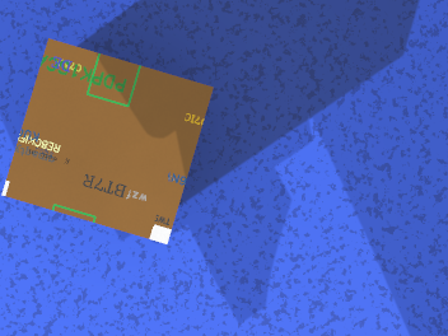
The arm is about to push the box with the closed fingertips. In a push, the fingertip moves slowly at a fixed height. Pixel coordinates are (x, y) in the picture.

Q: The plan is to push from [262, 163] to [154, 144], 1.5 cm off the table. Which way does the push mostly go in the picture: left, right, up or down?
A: left

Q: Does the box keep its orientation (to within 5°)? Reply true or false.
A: true
